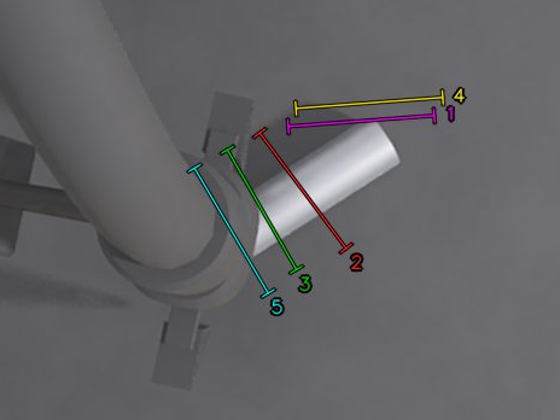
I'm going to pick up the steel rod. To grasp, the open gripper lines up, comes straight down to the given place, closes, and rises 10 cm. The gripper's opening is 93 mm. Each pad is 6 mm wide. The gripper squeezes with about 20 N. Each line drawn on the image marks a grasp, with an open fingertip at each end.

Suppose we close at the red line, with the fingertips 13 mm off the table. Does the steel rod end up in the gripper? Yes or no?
Yes
